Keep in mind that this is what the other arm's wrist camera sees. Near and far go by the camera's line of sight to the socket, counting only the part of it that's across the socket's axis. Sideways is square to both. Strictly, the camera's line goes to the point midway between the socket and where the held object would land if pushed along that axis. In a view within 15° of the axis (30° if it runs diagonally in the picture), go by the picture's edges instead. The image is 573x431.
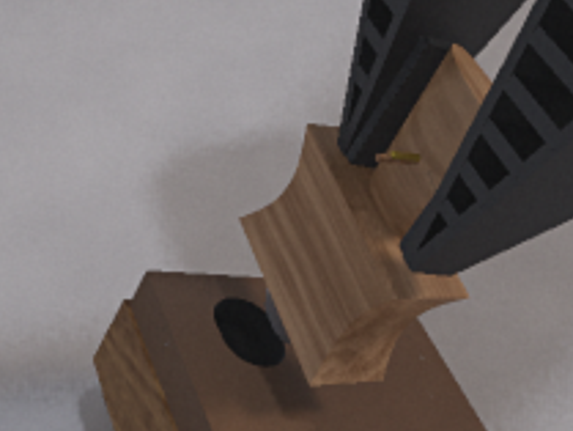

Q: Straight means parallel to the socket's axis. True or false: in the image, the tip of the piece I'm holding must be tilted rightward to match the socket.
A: True

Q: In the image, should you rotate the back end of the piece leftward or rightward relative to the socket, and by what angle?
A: Leftward, 5°

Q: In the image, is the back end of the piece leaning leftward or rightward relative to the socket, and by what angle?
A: Rightward, 5°

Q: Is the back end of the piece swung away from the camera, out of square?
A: No

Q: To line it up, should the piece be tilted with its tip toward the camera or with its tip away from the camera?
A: Tilt it 6° with its tip toward the camera.

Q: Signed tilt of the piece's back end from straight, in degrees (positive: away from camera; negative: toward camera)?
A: -6°

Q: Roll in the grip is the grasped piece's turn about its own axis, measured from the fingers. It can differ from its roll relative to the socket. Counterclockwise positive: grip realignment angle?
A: -6°

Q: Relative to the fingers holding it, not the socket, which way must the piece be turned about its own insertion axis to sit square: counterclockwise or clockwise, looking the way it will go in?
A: Clockwise

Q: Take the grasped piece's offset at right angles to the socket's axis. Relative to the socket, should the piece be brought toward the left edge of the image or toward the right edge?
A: It should be brought toward the left edge.
